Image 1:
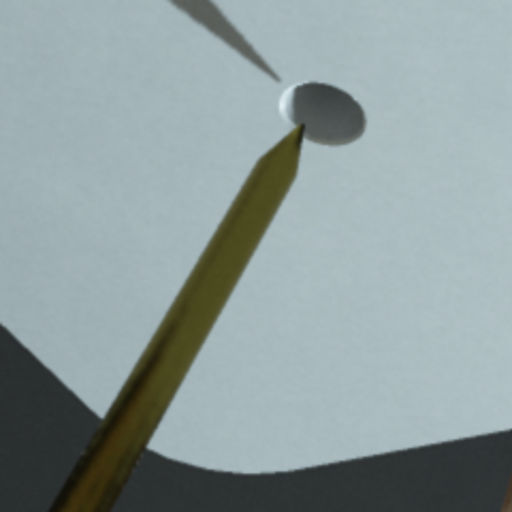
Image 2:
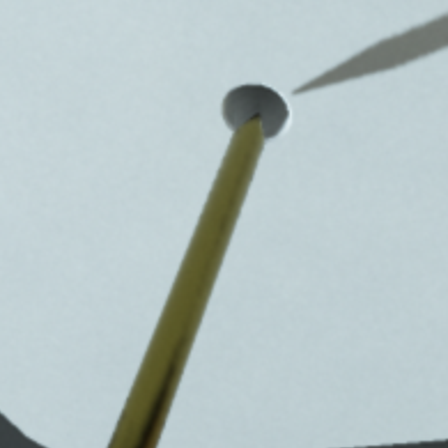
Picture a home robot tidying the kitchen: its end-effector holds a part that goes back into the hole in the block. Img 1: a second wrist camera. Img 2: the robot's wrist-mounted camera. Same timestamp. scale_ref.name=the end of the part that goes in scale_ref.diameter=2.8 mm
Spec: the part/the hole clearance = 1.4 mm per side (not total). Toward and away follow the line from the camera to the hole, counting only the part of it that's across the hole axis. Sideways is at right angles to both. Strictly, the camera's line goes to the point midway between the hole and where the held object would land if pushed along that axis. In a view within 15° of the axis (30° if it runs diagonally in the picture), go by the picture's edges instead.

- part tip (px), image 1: [302, 125]
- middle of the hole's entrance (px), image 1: [323, 114]
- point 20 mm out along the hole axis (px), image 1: [193, 348]
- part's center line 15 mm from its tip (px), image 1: [198, 304]
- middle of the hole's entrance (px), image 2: [256, 113]
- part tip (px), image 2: [257, 115]
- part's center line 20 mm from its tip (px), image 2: [203, 258]
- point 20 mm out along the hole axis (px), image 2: [217, 265]
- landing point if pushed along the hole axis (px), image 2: [260, 105]
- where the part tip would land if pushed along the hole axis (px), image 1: [310, 110]
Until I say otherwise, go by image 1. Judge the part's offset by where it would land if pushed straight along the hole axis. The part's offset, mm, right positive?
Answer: -0.9 mm
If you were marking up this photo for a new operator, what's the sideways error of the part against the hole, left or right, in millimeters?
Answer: Left, 0.9 mm
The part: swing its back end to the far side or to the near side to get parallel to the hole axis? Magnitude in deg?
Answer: 4° to the near side
